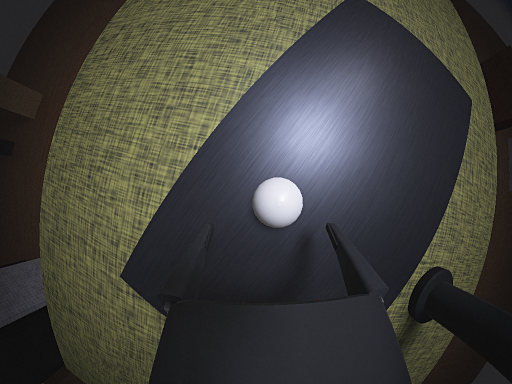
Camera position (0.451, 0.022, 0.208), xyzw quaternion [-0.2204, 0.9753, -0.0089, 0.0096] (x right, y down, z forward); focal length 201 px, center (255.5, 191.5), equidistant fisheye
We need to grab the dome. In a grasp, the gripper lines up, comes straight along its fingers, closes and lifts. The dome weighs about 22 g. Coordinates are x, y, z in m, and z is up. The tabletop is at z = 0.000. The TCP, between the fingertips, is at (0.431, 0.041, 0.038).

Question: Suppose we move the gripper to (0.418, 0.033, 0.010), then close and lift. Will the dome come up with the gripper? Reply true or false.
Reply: false

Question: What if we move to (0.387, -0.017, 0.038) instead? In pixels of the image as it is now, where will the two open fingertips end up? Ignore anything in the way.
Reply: (289, 186) and (385, 187)

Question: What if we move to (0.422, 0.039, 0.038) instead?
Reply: (223, 228) and (334, 226)
